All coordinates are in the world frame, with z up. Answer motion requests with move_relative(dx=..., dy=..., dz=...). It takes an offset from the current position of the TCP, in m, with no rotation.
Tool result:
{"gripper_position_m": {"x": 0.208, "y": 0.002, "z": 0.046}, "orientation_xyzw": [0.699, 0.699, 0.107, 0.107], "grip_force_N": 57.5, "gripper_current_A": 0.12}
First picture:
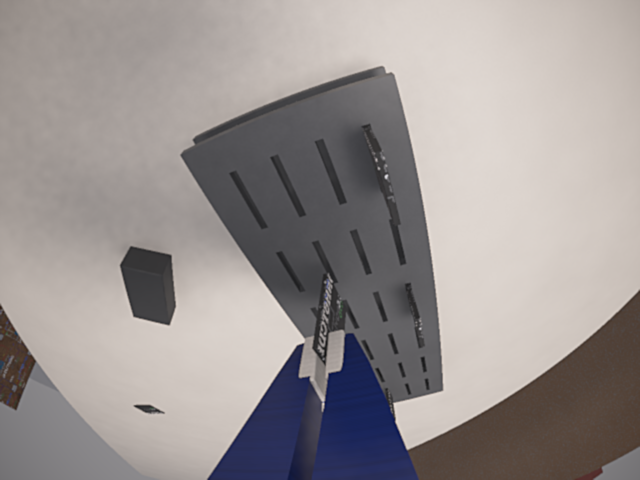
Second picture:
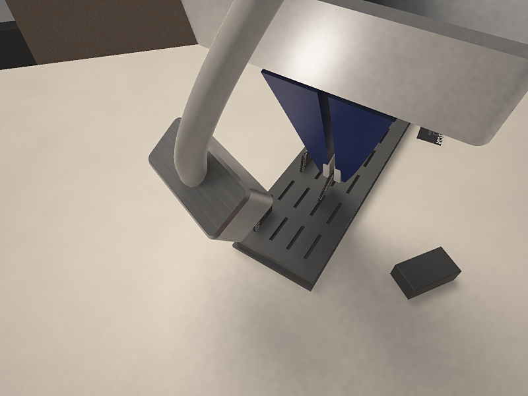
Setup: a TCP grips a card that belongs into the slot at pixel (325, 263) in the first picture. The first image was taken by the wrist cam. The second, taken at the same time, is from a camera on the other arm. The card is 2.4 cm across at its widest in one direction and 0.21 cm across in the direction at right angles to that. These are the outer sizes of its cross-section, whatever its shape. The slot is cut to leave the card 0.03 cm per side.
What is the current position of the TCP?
{"x": 0.208, "y": 0.002, "z": 0.046}
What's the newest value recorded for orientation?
[0.699, 0.699, 0.107, 0.107]
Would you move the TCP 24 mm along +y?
move_relative(dx=0.000, dy=0.024, dz=0.000)
